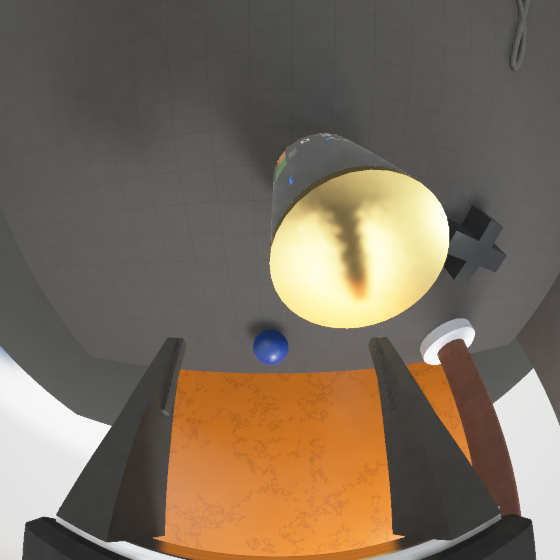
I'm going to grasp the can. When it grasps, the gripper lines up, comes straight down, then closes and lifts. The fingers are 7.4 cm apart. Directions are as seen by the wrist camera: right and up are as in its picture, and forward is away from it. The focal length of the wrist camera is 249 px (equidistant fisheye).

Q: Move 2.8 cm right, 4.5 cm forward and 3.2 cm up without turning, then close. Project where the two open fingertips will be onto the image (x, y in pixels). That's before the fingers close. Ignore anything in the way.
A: (262, 267) and (388, 268)

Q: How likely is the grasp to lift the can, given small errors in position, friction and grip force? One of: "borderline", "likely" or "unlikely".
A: borderline
